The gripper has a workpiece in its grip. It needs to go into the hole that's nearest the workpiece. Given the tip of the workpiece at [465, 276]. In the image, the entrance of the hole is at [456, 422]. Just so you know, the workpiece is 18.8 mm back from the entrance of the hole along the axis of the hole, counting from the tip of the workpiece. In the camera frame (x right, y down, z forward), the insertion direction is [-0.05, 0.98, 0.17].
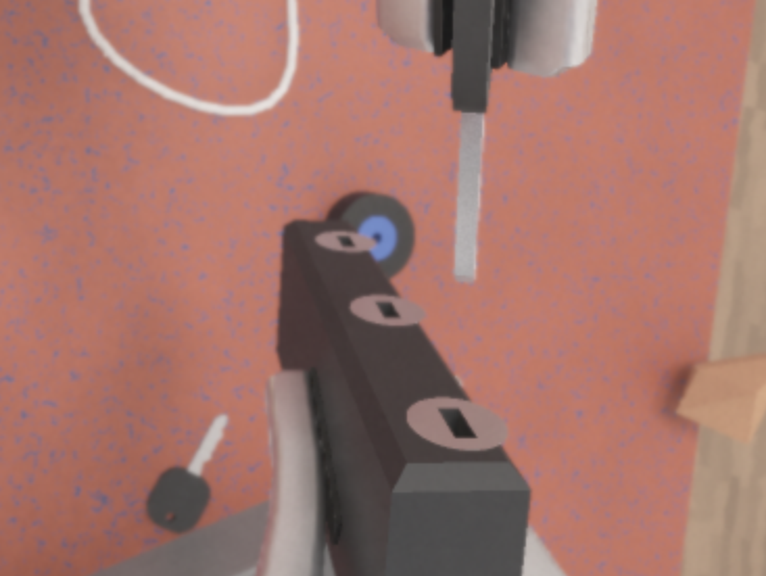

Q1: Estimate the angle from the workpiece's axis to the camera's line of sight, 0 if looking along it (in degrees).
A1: 50°
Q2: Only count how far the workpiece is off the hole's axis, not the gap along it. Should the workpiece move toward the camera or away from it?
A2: toward
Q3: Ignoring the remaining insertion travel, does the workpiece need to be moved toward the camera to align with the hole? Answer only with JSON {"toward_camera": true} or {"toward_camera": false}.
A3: {"toward_camera": true}
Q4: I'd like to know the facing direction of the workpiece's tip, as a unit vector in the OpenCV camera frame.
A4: [0.07, 0.87, 0.49]
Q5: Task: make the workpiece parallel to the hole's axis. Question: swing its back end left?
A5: no
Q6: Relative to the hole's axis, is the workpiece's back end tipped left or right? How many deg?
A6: left, 2°
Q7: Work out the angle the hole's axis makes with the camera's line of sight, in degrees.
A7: 62°
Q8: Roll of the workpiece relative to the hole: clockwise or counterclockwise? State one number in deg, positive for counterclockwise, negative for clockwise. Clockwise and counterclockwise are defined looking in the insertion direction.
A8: -22
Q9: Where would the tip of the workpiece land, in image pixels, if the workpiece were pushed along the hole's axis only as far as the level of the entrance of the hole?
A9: [452, 414]
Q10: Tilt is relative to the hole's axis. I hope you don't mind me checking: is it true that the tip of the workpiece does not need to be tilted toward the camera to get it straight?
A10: No
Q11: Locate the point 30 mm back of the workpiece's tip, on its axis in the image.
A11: [476, 64]
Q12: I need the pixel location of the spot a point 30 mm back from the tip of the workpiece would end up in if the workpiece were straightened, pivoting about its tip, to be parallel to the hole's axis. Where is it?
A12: [487, 40]
